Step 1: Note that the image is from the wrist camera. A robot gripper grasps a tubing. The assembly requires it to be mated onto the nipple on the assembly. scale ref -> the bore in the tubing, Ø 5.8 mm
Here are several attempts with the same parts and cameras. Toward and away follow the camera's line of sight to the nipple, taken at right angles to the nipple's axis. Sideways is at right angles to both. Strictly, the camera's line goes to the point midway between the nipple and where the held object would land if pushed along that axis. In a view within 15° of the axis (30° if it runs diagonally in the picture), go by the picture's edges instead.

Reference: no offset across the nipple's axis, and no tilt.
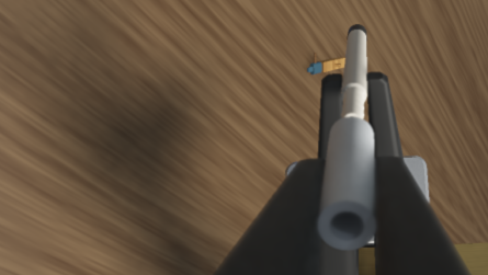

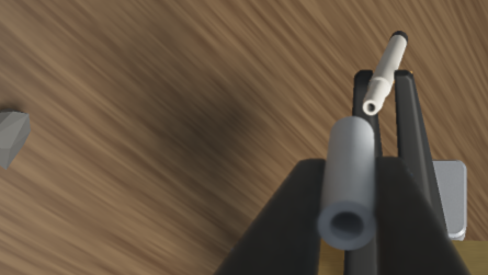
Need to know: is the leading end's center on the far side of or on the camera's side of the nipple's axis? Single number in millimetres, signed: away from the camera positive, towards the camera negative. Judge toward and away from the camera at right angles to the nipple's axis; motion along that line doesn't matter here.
-3.2

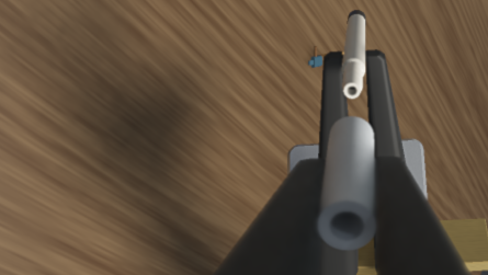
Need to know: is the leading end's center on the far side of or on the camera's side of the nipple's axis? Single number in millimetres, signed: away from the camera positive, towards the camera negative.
+2.5

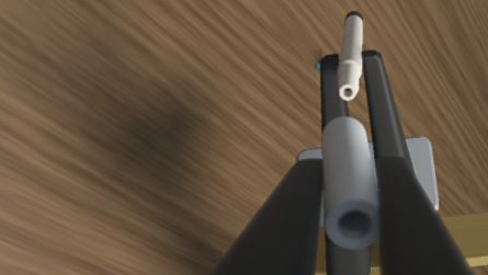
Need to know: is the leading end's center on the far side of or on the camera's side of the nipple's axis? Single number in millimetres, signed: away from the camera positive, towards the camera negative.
+2.2

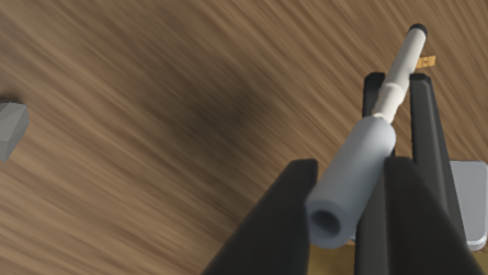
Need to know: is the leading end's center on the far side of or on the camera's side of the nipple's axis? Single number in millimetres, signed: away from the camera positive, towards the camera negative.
+0.1

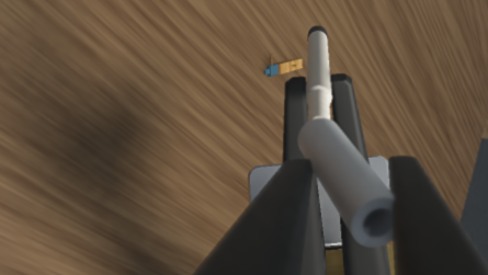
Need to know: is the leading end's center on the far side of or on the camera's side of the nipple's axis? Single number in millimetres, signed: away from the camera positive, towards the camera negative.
0.0

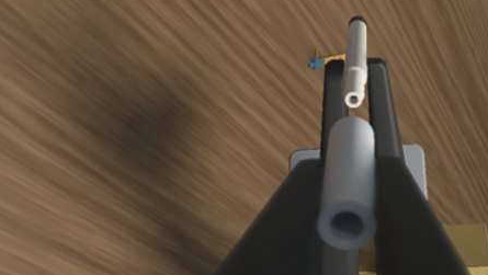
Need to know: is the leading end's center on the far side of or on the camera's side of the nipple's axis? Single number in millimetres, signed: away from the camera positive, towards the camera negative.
+0.1

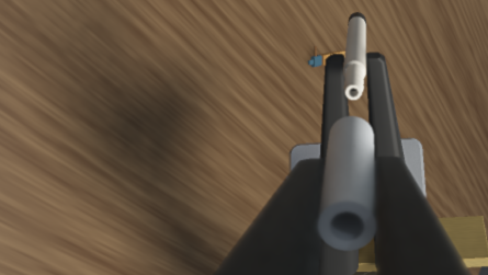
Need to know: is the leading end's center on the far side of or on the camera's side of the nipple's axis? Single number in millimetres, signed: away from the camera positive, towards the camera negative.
0.0
